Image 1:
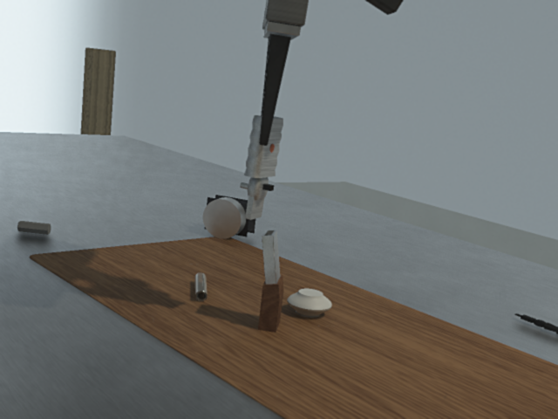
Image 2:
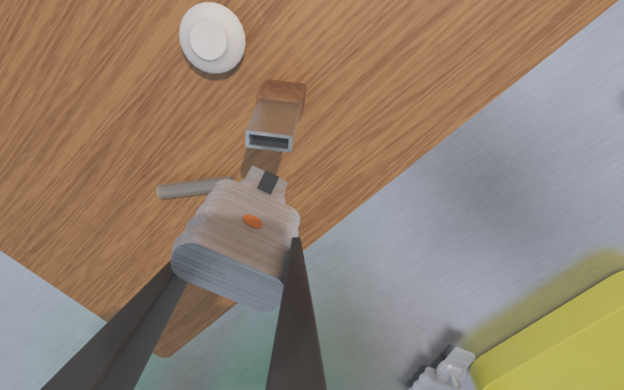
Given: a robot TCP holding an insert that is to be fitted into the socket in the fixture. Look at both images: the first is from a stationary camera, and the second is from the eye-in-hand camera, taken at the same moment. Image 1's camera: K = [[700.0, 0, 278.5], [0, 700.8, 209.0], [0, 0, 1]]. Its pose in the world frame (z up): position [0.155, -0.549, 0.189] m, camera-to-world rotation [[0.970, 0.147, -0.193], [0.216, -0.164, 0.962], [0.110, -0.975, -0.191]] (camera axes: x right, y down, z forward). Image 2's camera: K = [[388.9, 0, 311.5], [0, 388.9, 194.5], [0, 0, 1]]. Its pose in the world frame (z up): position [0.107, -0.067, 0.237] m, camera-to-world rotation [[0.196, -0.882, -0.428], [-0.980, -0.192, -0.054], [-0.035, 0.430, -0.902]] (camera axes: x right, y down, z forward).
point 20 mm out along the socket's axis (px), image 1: [267, 206]
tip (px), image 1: [253, 217]
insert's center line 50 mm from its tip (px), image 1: [263, 151]

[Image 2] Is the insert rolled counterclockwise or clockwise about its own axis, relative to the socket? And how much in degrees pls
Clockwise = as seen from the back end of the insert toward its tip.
clockwise, 20.1 deg

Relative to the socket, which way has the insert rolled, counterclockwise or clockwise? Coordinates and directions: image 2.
clockwise

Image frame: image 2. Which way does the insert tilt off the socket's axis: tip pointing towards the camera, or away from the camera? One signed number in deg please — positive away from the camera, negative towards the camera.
13.0
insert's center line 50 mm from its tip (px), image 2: [246, 232]
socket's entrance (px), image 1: [269, 232]
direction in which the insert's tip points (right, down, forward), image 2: [0.03, -0.39, 0.92]

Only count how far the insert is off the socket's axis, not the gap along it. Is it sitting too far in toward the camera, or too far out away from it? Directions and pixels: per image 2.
Too far out away from it

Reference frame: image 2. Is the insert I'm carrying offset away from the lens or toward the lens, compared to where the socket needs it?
It's offset away from the lens.
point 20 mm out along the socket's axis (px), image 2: [261, 165]
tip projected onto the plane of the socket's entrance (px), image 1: [254, 234]
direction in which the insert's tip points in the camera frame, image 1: [-0.16, 0.97, 0.19]

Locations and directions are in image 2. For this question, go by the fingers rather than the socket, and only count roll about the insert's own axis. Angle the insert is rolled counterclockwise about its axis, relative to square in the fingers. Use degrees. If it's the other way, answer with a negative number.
-30.0
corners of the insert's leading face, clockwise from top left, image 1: [245, 218], [256, 216], [261, 217], [250, 219]
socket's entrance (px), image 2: [268, 141]
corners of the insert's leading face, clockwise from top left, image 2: [253, 165], [286, 181], [282, 189], [249, 173]
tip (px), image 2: [268, 177]
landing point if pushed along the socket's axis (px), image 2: [271, 163]
